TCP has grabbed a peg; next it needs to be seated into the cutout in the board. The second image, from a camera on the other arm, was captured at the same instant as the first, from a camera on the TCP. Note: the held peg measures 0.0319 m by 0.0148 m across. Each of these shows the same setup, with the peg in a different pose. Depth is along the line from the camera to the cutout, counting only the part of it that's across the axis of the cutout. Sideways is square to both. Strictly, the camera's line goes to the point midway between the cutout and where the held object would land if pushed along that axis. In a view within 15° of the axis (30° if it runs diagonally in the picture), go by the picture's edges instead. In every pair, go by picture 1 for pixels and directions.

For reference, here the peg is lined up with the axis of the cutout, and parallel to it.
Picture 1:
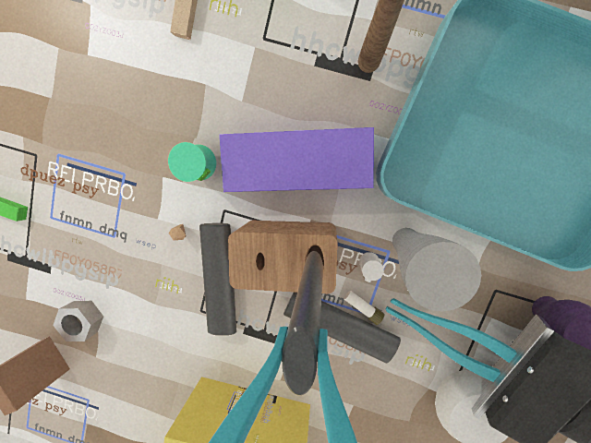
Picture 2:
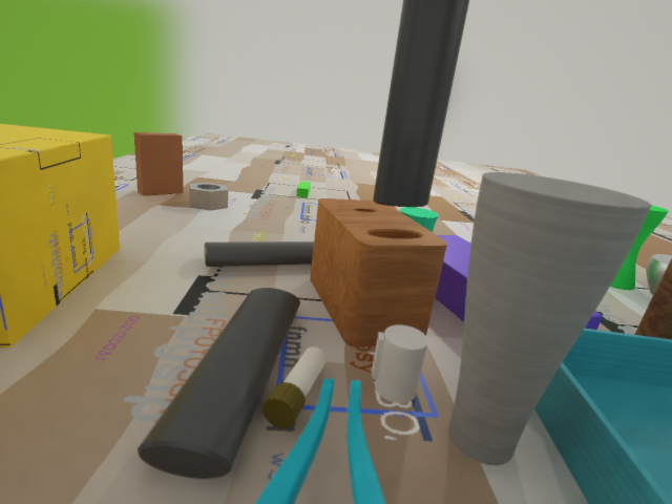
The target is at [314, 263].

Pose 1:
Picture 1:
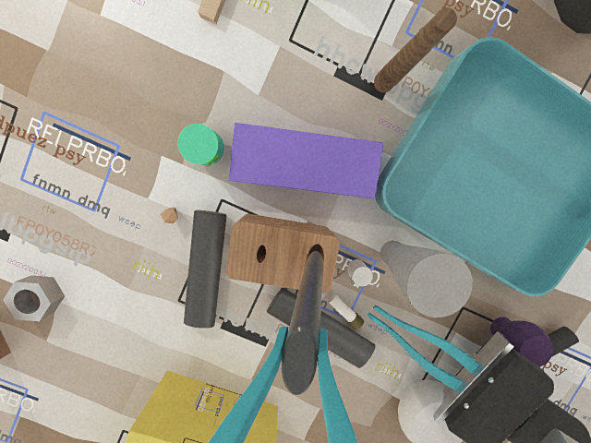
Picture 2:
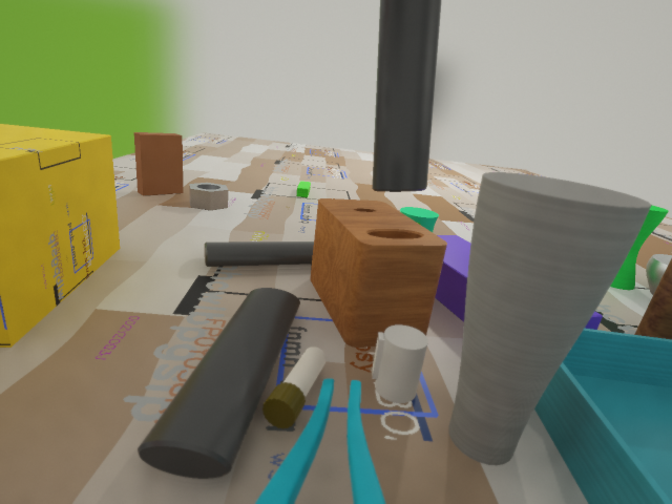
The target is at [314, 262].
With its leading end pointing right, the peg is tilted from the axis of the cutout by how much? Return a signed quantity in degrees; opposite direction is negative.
8

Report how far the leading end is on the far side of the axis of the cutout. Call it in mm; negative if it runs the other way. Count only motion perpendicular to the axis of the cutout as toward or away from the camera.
-0.9

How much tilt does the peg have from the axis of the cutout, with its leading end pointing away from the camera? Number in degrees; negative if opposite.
0

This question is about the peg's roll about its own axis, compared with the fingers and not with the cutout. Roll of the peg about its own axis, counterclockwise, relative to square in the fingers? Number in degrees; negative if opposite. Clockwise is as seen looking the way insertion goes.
-6

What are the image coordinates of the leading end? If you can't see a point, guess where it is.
[313, 270]

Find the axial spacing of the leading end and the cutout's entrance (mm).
23.1

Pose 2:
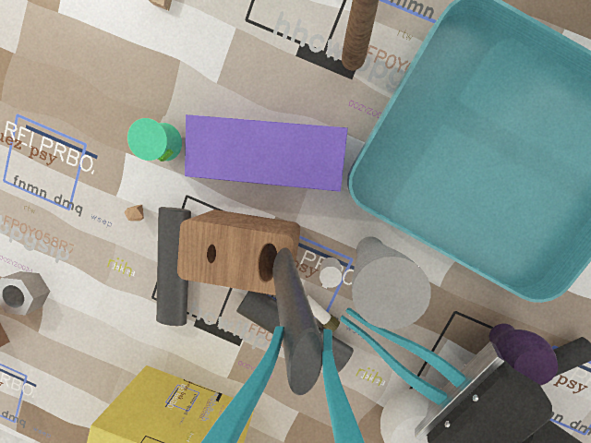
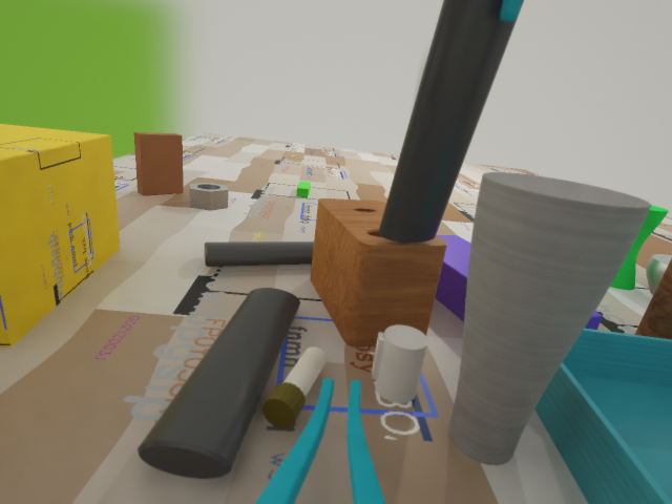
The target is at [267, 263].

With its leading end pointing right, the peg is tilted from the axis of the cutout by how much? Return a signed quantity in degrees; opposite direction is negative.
-12

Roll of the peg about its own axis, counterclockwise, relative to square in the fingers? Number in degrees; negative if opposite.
-8

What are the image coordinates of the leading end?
[282, 266]

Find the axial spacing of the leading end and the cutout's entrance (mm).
2.9

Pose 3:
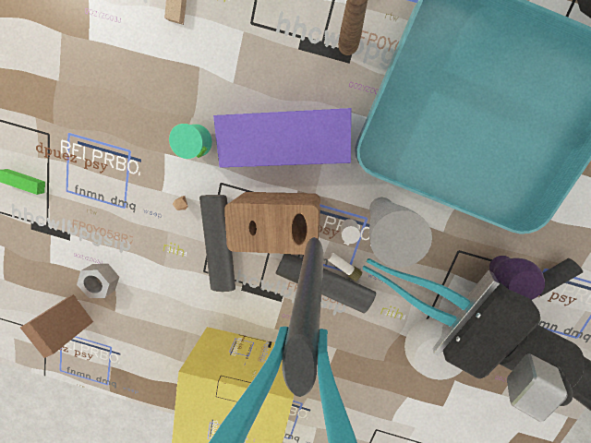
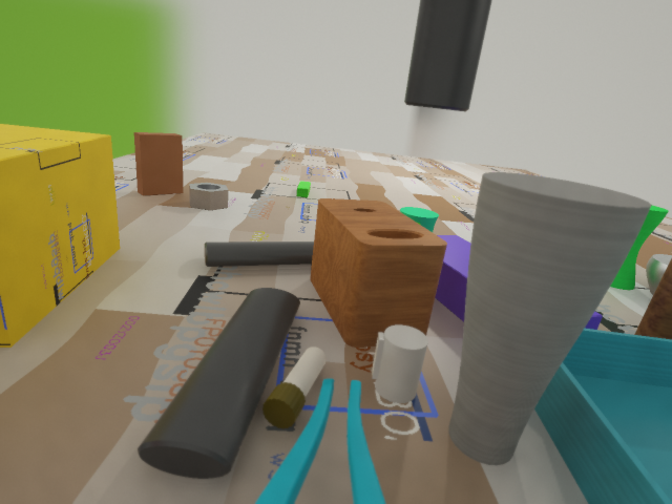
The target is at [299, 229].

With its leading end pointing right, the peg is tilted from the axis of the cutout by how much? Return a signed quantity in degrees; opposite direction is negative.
0

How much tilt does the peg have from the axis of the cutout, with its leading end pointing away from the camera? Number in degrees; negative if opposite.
-1

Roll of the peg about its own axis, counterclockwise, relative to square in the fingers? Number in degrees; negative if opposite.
0

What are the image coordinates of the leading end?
[314, 256]

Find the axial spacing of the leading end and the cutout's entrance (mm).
65.1
